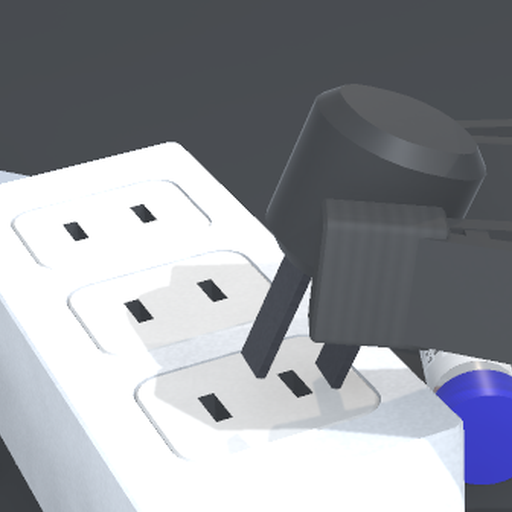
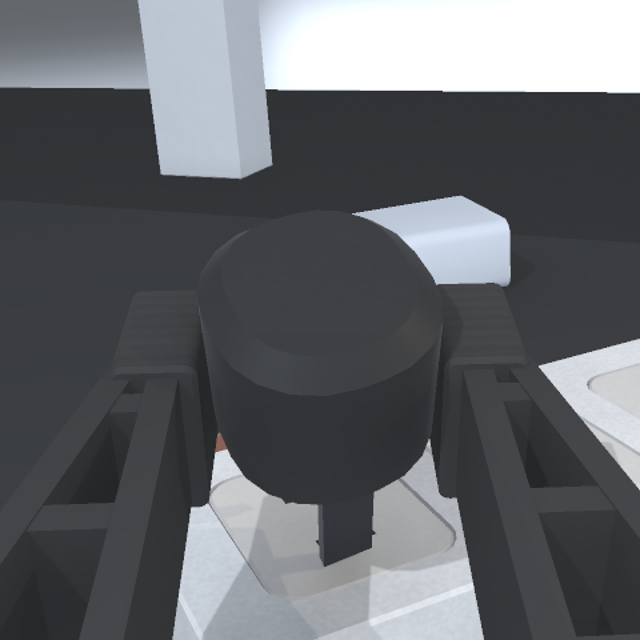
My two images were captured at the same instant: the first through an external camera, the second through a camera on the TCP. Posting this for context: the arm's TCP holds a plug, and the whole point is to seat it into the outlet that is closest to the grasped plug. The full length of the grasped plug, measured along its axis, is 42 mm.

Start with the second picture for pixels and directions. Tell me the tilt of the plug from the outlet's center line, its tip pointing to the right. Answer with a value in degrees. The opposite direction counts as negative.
-2
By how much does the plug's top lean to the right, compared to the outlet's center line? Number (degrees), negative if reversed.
2
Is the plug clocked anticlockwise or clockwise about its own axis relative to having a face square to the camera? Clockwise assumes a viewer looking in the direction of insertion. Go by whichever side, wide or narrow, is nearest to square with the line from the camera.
Anticlockwise
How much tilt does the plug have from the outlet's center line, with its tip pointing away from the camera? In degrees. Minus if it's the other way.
26
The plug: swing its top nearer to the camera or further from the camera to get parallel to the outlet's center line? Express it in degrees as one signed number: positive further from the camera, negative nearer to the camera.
26
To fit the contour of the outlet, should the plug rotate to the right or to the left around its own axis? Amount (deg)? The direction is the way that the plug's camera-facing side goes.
1° right
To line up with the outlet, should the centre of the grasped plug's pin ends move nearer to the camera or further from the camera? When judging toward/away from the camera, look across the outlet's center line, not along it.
Further
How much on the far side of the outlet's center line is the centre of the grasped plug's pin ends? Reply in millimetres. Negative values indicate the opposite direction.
-5.2
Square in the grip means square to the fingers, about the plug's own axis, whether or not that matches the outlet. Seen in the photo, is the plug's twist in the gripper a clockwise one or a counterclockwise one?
It's a counterclockwise twist.
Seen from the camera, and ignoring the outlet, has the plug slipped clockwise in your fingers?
No
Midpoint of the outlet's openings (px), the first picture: (255, 395)
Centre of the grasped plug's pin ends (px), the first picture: (289, 372)
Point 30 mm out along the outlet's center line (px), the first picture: (238, 210)
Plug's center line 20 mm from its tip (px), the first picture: (344, 255)
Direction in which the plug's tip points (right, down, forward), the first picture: [-0.36, 0.82, 0.46]
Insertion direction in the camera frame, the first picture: [0.09, 0.85, 0.52]
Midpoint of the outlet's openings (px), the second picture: (325, 513)
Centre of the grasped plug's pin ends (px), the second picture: (325, 512)
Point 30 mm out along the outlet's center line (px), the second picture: (307, 300)
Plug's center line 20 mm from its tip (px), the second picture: (322, 416)
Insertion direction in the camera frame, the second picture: [0.06, 0.94, 0.35]
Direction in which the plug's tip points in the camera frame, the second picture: [-0.02, 0.69, 0.72]
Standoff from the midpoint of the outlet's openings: 3.4 mm
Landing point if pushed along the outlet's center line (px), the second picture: (327, 536)
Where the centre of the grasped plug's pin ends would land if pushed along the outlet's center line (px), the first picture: (291, 392)
